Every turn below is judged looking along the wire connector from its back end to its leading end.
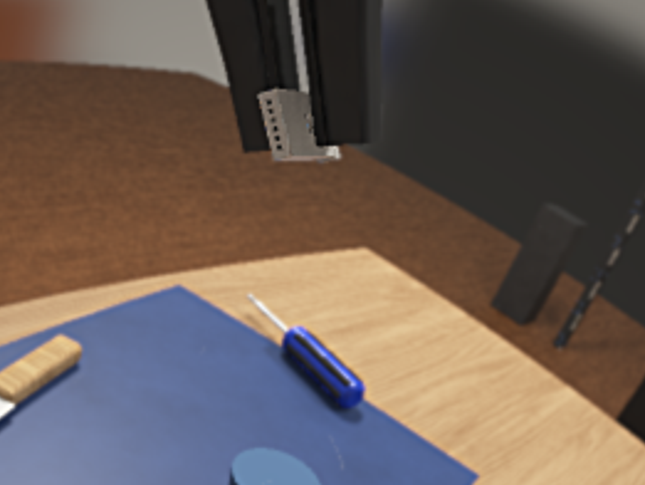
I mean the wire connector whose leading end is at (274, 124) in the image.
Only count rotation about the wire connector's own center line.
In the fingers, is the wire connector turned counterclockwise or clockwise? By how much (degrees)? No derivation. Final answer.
10° clockwise
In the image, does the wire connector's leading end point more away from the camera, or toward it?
Toward
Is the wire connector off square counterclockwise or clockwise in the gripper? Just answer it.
Clockwise
